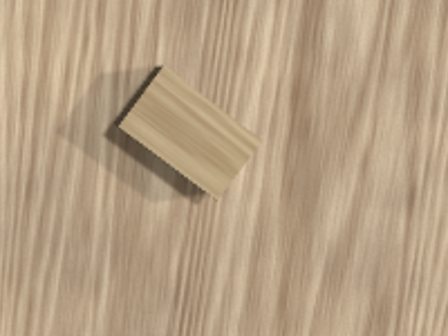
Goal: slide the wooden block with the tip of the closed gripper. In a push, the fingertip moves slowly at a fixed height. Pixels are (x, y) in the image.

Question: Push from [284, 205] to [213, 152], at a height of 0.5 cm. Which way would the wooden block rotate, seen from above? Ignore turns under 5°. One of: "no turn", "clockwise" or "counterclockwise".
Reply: no turn
